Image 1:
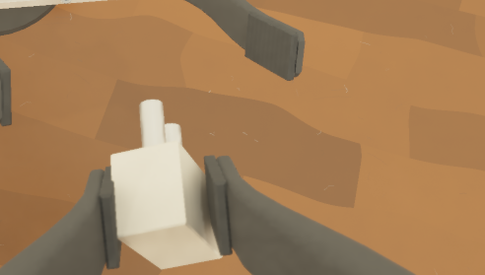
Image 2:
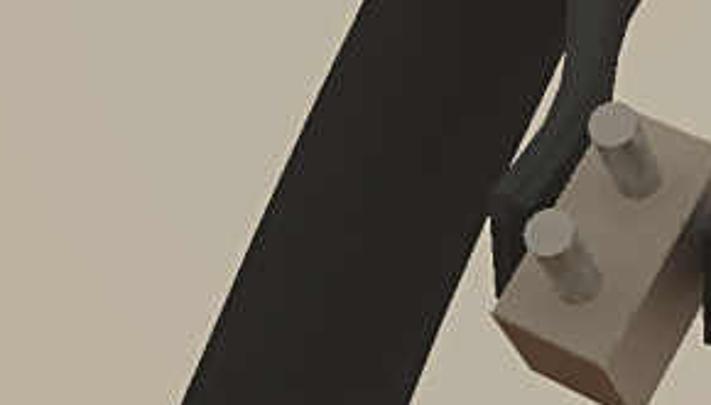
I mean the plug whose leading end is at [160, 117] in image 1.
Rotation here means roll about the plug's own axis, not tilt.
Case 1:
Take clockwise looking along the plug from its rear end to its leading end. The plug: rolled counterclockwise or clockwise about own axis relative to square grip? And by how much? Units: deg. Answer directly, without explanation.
16° counterclockwise
